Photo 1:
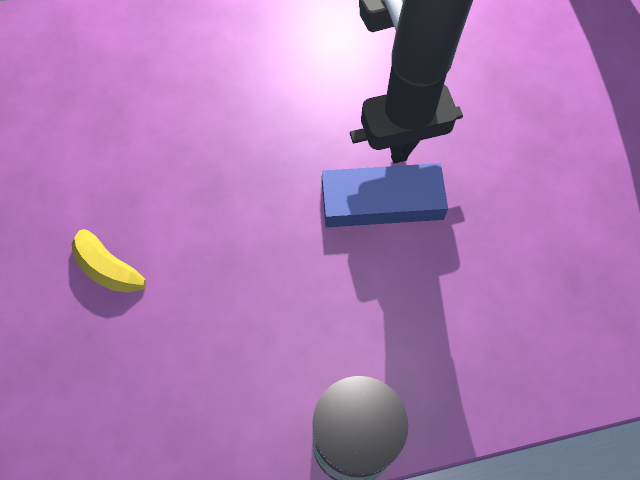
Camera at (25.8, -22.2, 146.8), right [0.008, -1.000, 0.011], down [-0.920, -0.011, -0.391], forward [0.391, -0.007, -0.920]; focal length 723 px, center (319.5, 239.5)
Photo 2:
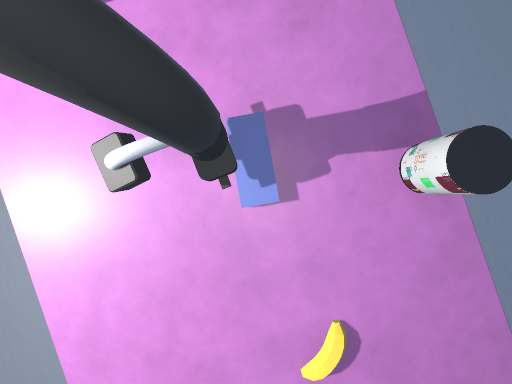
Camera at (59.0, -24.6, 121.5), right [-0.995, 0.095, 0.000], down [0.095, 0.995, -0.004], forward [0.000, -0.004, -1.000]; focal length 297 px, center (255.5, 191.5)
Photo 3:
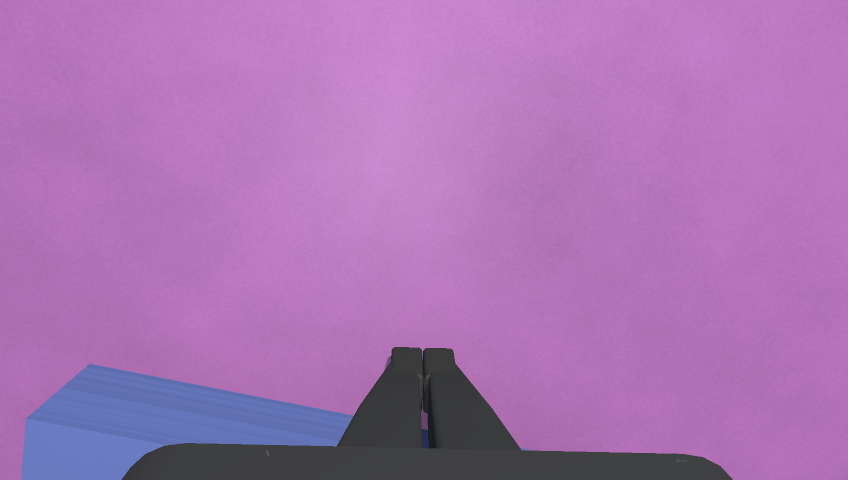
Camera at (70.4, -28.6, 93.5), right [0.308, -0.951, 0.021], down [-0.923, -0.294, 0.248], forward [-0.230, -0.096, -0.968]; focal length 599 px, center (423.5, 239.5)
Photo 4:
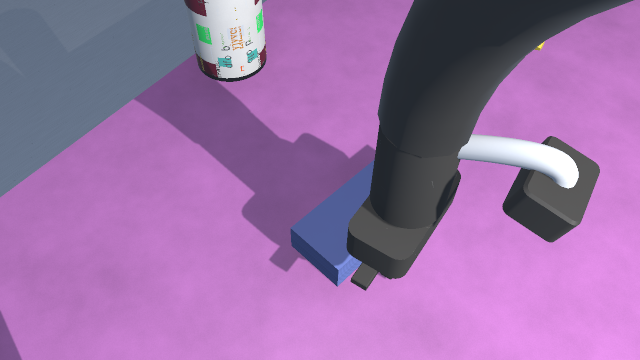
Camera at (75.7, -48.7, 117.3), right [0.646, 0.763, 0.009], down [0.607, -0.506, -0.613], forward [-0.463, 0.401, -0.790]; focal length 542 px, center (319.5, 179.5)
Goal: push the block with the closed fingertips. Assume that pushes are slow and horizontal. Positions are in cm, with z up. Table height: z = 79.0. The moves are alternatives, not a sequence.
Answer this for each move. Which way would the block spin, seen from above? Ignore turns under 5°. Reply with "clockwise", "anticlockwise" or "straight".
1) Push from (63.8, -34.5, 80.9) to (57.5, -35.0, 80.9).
clockwise
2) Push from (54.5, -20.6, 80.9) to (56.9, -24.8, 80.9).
straight
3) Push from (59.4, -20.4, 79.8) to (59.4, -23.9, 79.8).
straight
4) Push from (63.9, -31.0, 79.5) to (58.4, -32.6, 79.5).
clockwise
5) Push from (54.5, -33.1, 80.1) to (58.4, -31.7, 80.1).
anticlockwise
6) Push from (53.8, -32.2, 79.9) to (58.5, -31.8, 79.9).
anticlockwise
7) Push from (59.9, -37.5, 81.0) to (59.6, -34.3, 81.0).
straight
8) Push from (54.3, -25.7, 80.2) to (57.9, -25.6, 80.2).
clockwise
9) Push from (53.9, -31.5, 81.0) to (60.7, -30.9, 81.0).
anticlockwise
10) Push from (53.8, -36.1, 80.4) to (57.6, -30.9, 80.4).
anticlockwise
